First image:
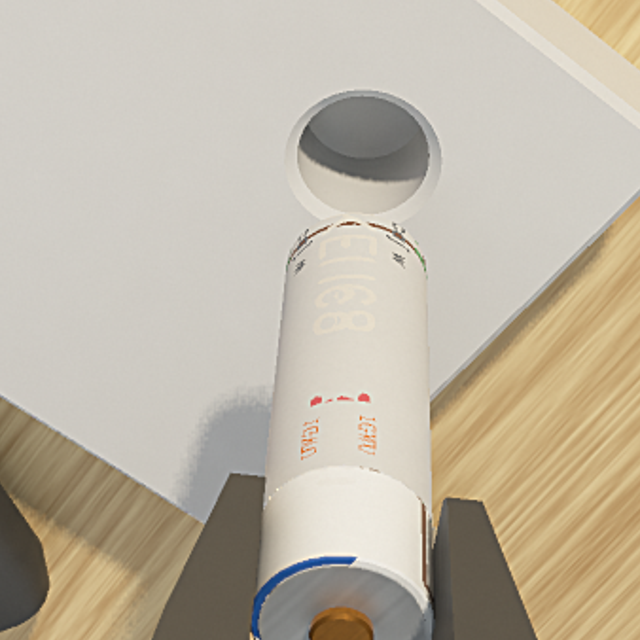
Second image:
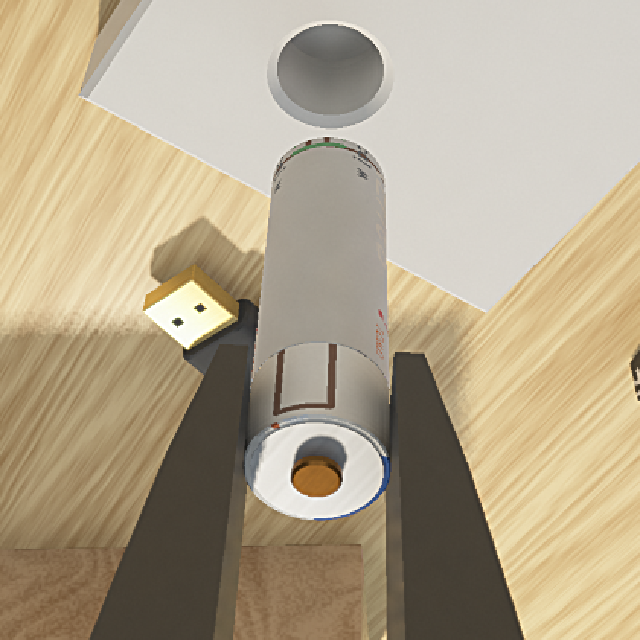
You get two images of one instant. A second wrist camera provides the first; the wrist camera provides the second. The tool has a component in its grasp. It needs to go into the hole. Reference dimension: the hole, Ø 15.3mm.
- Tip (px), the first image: (356, 270)
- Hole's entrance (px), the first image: (363, 162)
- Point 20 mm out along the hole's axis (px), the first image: (360, 247)
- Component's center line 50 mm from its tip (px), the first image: (341, 627)
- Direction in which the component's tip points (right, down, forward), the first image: [0.04, -0.55, 0.83]
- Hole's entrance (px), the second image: (330, 76)
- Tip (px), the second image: (328, 183)
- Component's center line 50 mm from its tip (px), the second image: (316, 471)
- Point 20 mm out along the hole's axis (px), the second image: (326, 158)
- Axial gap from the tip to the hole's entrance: 2.52 cm
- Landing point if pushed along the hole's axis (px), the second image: (332, 77)
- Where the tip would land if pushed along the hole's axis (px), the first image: (359, 160)
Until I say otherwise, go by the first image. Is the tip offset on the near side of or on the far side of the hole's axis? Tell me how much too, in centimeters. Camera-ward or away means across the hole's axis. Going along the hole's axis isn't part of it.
Near side, 0.02 cm
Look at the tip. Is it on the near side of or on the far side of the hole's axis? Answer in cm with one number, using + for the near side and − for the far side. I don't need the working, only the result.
0.02
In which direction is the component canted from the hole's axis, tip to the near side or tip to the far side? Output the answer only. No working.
Near side
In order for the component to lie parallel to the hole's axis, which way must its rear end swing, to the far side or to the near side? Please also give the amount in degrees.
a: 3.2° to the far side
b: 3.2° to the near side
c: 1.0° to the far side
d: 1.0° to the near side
b
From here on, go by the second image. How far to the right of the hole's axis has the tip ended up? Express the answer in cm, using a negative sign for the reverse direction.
0.04
